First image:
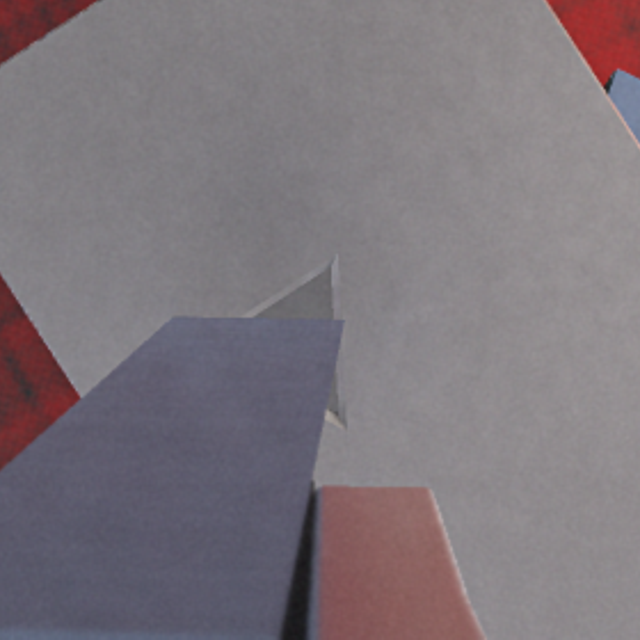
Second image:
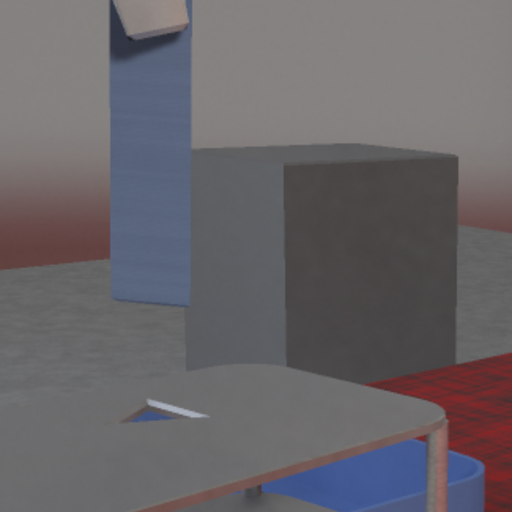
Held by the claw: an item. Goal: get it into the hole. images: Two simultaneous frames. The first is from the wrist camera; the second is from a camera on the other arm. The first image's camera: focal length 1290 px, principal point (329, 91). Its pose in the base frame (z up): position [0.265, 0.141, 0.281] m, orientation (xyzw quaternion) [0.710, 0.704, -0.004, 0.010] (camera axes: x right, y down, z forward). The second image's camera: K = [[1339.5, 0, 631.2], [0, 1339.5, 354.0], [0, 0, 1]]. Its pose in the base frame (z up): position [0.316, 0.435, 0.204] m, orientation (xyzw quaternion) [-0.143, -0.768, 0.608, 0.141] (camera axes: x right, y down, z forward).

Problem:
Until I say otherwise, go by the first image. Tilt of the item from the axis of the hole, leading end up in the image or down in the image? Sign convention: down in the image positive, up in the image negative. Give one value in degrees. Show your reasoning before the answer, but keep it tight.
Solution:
Leading end at (258, 367)
50 mm back along its center line: (185, 506)
If it were straight, that would be at (202, 534)
The difference has a component of 28.2 px up in the image
At about 14.98 px/mm, that's 28.2 / 14.98 = 1.9 mm
Its back end leans asin(1.9 / 50) = 2° that way, so its leading end points down in the image
Answer: 2
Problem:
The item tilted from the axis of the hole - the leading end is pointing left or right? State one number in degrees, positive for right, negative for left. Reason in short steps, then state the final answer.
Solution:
Leading end at (258, 367)
50 mm back along its center line: (185, 506)
If it were straight, that would be at (202, 534)
The difference has a component of 17.1 px left
At about 14.99 px/mm, that's 17.1 / 14.99 = 1.1 mm
Its back end leans asin(1.1 / 50) = 1° that way, so its leading end points right
Answer: 1
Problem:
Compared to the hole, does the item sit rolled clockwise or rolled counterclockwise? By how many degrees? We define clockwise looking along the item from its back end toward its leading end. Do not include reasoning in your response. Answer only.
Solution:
Clockwise, 34°
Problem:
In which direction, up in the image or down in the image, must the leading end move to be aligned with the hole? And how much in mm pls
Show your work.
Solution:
Leading end at (258, 367), hole at (291, 345)
Gap along the axis ≈ 24.6 mm
Pushed straight in, it lands at (273, 323)
Its miss has a component of 22.0 px up in the image
Scale that way ≈ 8.03 px/mm
Offset = 22.0 / 8.03 = 2.7 mm
Answer: Down, 2.7 mm
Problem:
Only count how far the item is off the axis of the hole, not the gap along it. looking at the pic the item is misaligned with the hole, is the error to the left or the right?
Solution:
to the left
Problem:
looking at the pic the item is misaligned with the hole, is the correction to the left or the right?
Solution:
to the right
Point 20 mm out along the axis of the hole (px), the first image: (282, 382)
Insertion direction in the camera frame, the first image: [0.02, -0.01, 1.00]
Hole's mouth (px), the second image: (153, 412)
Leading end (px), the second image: (161, 301)
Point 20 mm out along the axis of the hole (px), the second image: (150, 324)
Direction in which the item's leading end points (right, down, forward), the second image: [-0.07, 0.98, 0.19]
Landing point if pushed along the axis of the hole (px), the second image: (165, 409)
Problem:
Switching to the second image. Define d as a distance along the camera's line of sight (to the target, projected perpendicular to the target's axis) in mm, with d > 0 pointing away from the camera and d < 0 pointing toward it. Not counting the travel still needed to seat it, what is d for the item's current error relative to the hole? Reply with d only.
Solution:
2.4
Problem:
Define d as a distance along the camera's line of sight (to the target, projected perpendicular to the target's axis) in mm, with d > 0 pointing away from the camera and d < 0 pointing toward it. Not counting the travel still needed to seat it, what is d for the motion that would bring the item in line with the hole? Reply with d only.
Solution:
-2.4
